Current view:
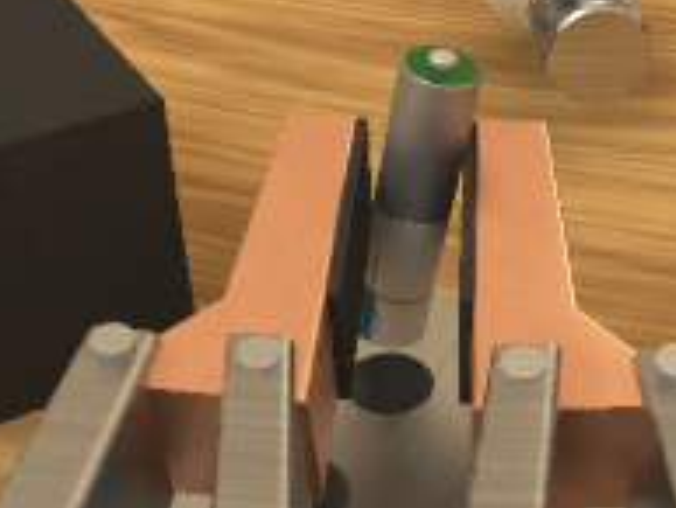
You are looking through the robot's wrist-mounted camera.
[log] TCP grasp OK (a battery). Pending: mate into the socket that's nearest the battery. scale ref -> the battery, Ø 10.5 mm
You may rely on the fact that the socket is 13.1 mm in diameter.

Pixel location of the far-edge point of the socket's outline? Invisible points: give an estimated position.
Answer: (387, 352)
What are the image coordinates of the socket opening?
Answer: (389, 382)
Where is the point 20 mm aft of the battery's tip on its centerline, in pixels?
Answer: (410, 217)
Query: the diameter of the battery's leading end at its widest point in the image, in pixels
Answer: 71 px
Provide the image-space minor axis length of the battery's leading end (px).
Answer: 45 px
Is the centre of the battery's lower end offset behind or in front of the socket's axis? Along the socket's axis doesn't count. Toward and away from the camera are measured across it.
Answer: behind
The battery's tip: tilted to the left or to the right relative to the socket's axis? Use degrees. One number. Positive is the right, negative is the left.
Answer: -10
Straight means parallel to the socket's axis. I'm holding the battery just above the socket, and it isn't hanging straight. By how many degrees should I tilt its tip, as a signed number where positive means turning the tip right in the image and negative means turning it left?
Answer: 10°
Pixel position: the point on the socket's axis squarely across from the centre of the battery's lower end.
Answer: (387, 345)
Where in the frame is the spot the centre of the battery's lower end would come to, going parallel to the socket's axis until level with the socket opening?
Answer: (389, 362)
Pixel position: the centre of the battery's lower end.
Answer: (387, 325)
